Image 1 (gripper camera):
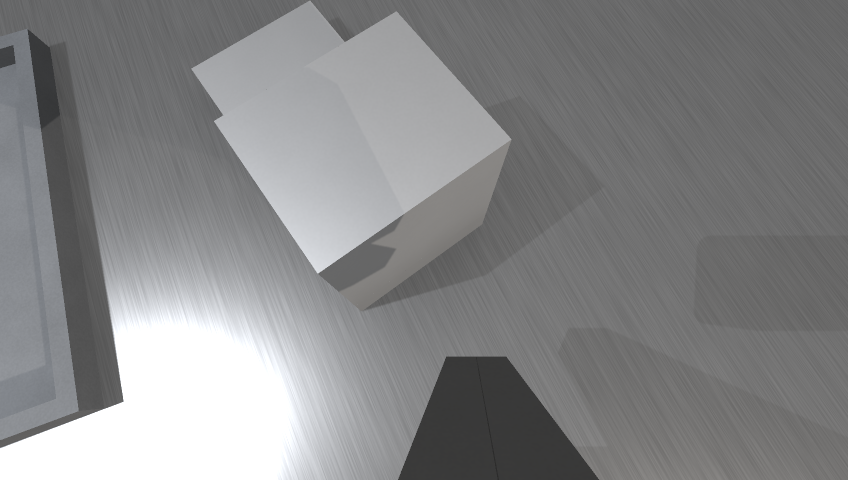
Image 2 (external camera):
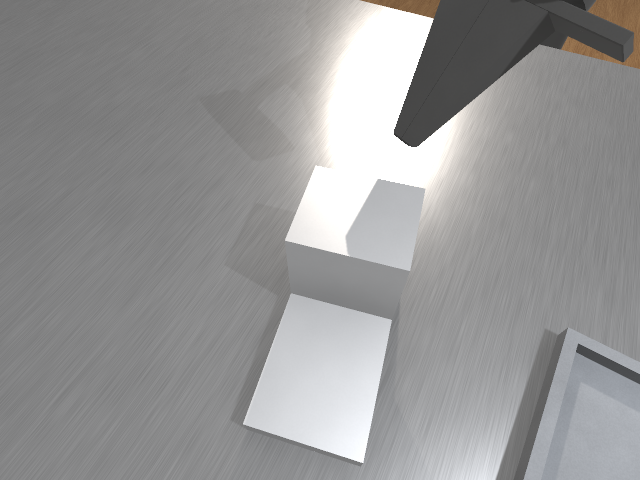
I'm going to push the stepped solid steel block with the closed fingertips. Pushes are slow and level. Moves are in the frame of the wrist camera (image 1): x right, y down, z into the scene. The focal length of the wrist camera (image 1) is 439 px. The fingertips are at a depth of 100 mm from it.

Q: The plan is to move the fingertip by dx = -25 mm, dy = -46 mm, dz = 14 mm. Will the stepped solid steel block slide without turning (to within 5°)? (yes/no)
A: yes

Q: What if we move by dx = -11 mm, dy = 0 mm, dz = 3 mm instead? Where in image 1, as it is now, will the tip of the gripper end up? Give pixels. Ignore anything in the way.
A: (426, 366)
